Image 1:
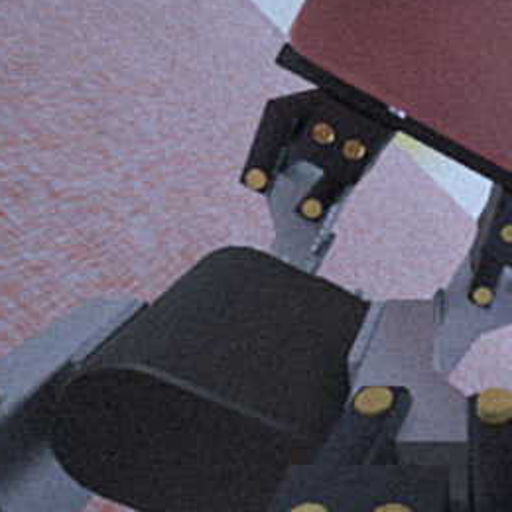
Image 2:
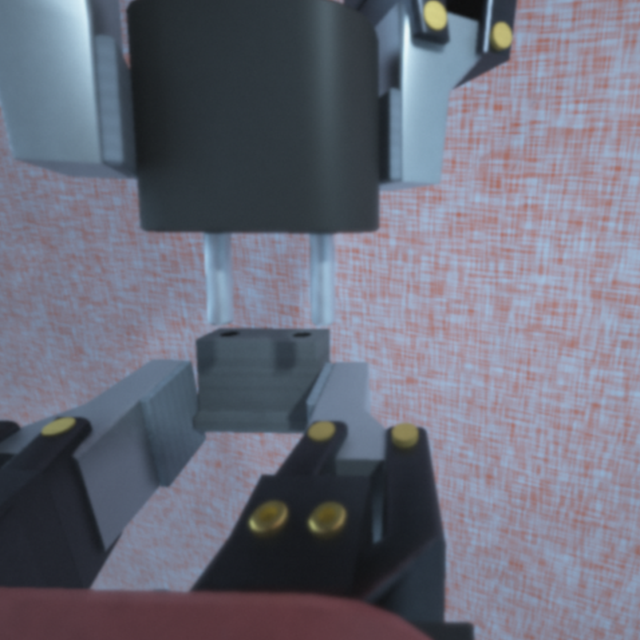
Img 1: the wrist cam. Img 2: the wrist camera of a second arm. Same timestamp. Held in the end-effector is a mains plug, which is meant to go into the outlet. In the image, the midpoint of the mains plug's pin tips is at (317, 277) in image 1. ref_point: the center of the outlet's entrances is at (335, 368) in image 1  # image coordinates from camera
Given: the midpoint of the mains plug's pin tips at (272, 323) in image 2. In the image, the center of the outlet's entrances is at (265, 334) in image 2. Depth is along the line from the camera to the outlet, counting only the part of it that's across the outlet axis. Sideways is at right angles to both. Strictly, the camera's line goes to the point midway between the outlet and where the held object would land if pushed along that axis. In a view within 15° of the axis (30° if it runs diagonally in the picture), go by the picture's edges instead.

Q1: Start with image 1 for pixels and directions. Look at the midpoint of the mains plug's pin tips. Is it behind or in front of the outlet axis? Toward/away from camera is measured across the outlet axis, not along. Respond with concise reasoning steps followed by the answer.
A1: Image 1: tip at (317, 277), outlet at (335, 368)
Image 2: tip at (272, 323), outlet at (265, 334)
Let g be the gap along the axis, d the offset away from image 1's camera, and s the offset to the right in image 1
s ≈ -13.7 mm
In image 1 it looks -15.8 mm out along the axis: 0.65 g + 0.76 d + 0.05 s = -15.8
In image 2 it looks 1.9 mm out along the axis: 0.96 g + 0.24 d + 0.1 s = 1.9
Solving: g = 10.7 mm, d = -29.0 mm
Final answer: in front
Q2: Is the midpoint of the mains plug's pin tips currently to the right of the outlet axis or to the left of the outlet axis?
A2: left
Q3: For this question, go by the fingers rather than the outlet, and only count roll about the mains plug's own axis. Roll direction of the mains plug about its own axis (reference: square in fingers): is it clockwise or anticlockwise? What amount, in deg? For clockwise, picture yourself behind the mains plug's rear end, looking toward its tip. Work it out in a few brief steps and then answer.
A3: Across its tip, its midline runs from (268, 254) to (365, 299)
Square in the fingers, that would run from (265, 277) to (370, 277)
So it's rolled about 29° clockwise
Final answer: 29 deg clockwise
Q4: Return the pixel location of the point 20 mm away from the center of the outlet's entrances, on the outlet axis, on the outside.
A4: (308, 427)
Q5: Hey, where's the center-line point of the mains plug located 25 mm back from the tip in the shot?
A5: (272, 346)
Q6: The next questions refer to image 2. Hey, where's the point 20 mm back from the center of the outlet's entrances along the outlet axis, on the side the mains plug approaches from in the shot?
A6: (263, 258)
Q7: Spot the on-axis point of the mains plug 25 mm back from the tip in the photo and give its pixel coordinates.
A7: (268, 187)
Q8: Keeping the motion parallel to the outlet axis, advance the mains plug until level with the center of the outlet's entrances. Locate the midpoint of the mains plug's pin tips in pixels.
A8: (274, 379)
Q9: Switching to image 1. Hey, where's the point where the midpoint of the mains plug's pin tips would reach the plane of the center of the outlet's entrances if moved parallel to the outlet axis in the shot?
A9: (332, 254)
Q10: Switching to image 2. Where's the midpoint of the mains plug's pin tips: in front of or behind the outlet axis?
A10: in front
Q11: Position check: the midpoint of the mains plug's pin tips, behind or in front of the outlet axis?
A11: in front
